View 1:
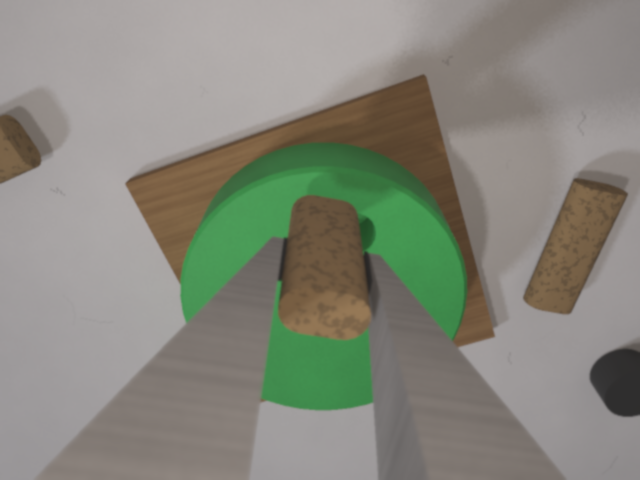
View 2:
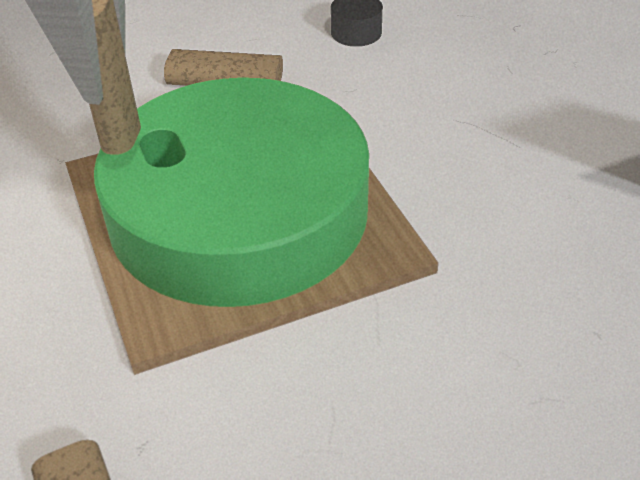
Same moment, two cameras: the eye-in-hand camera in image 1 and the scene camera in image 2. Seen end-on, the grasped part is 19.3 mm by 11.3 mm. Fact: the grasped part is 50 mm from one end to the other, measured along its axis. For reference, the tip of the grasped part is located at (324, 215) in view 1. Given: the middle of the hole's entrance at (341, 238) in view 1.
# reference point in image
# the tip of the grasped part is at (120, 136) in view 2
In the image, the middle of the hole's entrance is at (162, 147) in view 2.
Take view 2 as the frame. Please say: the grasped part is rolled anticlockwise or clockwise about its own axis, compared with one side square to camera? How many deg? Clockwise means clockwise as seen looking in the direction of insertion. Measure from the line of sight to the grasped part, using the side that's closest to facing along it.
Clockwise, 25°
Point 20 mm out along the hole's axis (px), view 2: (152, 100)

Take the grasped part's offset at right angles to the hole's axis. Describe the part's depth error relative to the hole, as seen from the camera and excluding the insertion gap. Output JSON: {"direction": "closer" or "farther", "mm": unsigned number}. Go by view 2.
{"direction": "closer", "mm": 2.6}
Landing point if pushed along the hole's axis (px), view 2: (126, 158)

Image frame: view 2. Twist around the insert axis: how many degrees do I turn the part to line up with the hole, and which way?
30°, counterclockwise

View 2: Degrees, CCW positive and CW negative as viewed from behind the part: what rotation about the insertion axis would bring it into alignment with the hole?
30°
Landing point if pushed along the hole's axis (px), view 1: (324, 202)

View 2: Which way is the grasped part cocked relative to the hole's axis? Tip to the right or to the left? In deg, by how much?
0°

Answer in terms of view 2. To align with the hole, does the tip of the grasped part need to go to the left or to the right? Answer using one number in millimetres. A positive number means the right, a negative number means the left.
12.9

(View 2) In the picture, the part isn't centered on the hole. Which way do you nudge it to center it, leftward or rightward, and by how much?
Rightward, 12.9 mm
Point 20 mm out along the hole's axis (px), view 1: (343, 269)
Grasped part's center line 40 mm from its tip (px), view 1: (324, 288)
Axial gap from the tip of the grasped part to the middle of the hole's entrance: 9.8 mm

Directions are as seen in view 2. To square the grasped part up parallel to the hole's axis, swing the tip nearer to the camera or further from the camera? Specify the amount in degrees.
0°
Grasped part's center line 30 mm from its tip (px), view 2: (102, 60)
